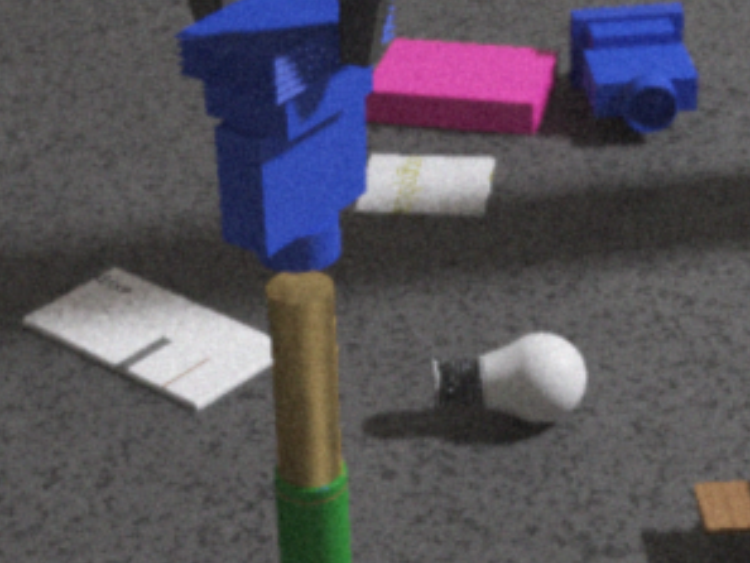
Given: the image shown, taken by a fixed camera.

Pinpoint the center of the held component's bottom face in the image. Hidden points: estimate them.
(298, 253)
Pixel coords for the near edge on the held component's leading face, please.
(299, 274)
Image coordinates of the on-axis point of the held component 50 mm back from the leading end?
(288, 81)
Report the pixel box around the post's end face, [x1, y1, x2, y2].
[266, 270, 333, 304]
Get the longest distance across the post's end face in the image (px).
67 px
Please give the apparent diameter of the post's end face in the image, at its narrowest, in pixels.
34 px
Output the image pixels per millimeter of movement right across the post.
3.7
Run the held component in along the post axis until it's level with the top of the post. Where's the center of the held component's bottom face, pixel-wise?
(300, 287)
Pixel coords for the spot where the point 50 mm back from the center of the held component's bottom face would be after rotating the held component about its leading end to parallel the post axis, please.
(288, 81)
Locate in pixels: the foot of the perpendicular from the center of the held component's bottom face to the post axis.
(298, 253)
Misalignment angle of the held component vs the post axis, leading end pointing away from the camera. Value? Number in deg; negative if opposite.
0
